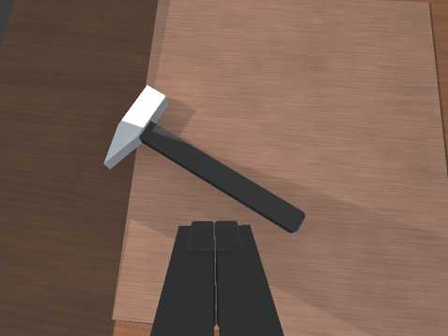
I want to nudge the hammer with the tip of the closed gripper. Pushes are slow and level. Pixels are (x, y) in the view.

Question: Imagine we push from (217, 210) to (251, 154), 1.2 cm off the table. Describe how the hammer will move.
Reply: It slides, and turns counterclockwise by about 25° (seen from above).
